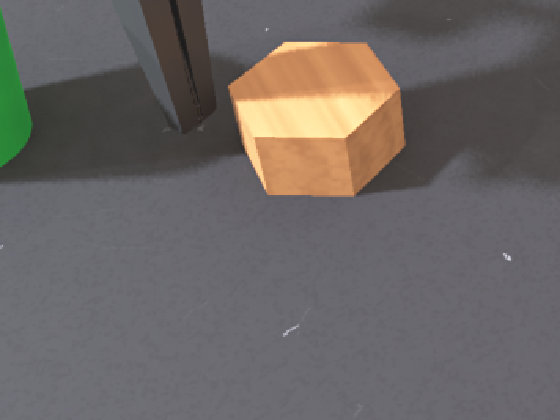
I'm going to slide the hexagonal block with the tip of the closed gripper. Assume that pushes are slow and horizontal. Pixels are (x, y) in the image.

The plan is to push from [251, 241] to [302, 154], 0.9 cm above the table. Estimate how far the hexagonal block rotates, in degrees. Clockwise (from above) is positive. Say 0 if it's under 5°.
0
